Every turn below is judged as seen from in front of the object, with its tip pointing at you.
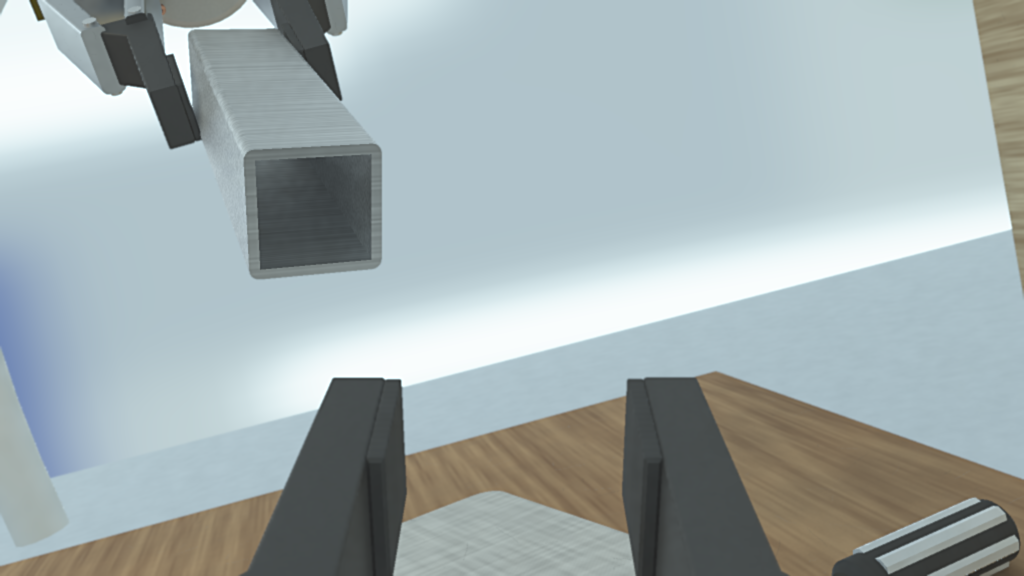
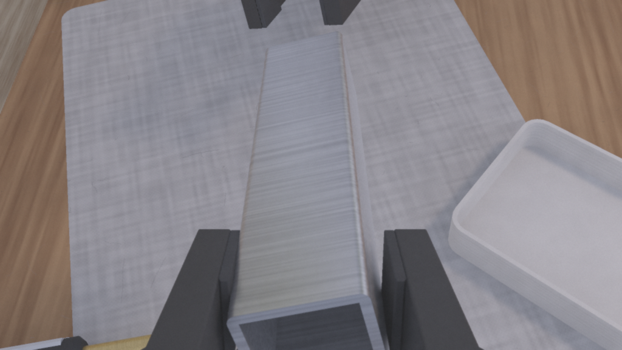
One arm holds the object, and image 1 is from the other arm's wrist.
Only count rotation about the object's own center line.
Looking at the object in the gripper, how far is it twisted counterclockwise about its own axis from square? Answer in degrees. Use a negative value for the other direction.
-14
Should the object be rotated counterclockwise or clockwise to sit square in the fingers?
Counterclockwise
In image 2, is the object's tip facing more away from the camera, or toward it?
Away
